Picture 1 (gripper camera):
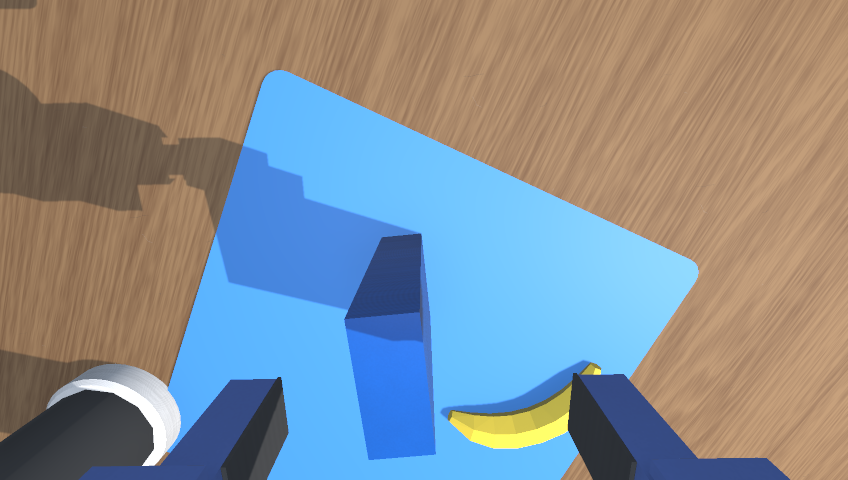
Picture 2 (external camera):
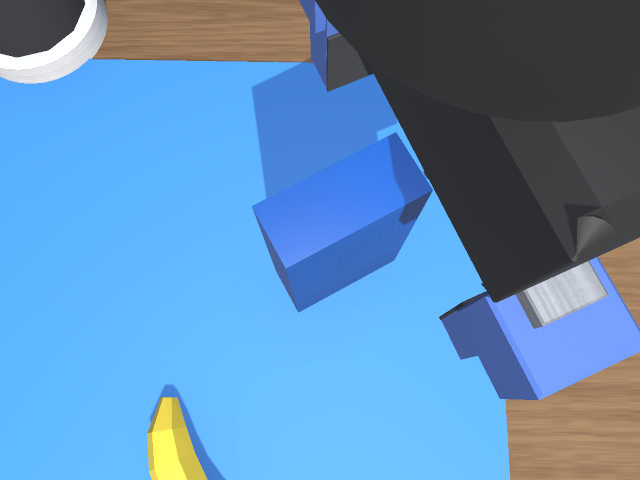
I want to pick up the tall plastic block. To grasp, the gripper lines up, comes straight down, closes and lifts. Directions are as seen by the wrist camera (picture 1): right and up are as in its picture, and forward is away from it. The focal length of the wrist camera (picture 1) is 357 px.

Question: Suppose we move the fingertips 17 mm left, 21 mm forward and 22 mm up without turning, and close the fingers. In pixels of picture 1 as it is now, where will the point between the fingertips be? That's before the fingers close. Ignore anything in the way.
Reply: (381, 318)

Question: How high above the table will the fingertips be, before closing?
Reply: 125 mm

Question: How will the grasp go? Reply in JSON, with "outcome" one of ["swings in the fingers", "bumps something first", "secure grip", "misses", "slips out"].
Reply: {"outcome": "misses"}
